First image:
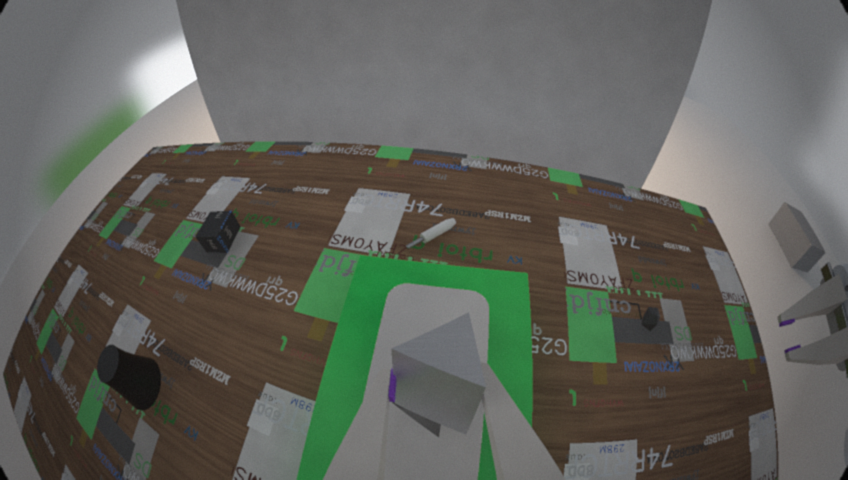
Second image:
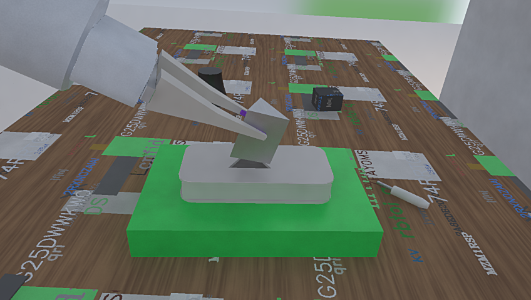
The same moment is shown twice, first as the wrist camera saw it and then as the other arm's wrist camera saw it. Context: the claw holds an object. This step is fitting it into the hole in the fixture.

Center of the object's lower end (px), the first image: (439, 402)
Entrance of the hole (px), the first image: (422, 400)
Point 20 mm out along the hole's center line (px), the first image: (422, 393)
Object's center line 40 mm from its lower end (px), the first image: (447, 353)
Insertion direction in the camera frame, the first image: [0.00, 0.66, 0.75]
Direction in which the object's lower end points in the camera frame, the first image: [-0.04, 0.85, 0.52]
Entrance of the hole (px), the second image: (249, 161)
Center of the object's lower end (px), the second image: (247, 153)
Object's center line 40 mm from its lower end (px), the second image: (264, 112)
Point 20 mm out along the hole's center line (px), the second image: (250, 141)
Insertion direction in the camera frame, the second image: [-0.05, 0.86, 0.51]
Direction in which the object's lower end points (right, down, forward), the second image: [-0.35, 0.81, 0.46]
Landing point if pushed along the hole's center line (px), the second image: (247, 166)
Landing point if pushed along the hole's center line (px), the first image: (438, 406)
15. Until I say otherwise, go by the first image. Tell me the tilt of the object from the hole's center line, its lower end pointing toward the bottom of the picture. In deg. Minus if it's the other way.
18
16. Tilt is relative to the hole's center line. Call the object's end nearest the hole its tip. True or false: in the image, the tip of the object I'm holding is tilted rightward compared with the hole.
False
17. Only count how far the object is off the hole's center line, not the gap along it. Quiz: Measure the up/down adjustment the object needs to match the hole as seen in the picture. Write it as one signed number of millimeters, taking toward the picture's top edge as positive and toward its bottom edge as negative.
+3 mm
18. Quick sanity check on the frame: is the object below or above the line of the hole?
Below
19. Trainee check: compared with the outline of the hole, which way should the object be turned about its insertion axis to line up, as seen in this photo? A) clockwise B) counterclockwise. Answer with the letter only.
A
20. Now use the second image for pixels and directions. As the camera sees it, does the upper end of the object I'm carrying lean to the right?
Yes
